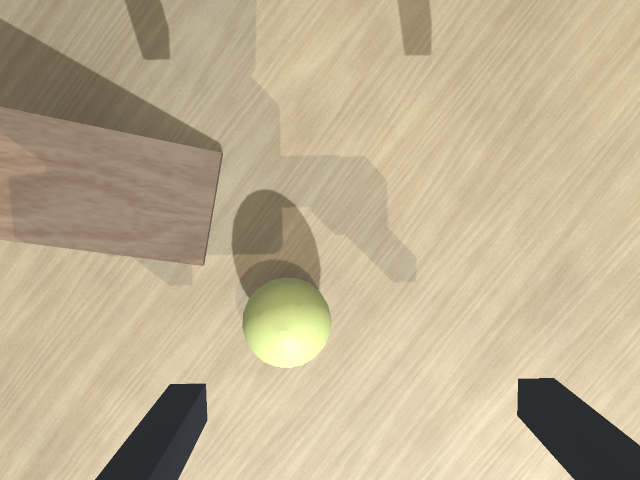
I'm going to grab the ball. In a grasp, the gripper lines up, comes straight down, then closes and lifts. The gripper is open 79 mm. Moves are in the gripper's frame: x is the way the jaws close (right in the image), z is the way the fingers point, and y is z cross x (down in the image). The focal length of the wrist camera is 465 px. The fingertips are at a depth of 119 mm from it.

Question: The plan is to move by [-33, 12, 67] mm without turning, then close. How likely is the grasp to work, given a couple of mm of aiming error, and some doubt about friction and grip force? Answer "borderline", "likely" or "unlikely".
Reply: unlikely
